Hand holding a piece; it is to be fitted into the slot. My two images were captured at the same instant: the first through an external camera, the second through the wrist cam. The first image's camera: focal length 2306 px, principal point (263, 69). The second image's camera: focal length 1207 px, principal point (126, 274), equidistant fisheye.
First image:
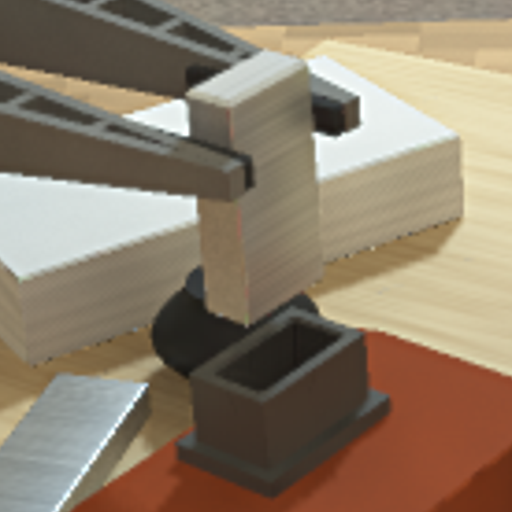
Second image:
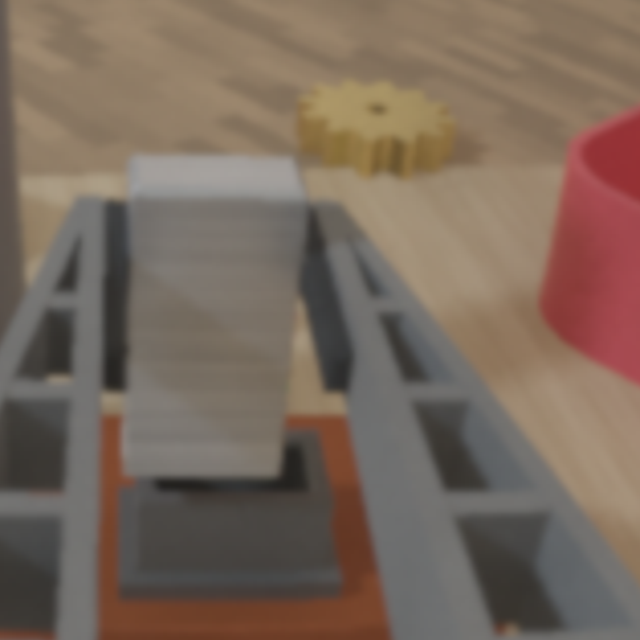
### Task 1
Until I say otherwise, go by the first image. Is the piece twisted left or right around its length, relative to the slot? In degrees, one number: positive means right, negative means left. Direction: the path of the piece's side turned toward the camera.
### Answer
0.0
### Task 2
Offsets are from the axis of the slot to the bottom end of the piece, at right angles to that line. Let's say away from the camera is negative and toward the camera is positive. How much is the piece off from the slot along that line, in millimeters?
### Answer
-6.6 mm
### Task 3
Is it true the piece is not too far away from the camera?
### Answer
No
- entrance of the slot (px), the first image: (278, 353)
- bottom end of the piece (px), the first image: (266, 297)
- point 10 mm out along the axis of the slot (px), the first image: (272, 288)
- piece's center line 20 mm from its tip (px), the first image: (255, 166)
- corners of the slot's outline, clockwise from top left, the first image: (212, 371), (293, 317), (342, 334), (261, 390)
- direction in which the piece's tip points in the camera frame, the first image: [0.08, 0.91, 0.40]
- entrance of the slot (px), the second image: (232, 464)
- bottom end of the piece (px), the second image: (199, 457)
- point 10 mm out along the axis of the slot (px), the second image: (238, 392)
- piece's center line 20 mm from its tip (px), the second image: (210, 297)
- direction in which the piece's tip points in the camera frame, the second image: [-0.02, 0.86, 0.51]
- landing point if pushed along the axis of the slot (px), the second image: (196, 494)
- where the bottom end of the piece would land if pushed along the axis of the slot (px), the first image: (269, 329)
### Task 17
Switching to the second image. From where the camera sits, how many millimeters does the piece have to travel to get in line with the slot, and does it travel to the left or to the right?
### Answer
3.7 mm, to the right
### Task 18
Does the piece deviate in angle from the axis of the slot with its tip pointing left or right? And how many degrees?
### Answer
0.0°
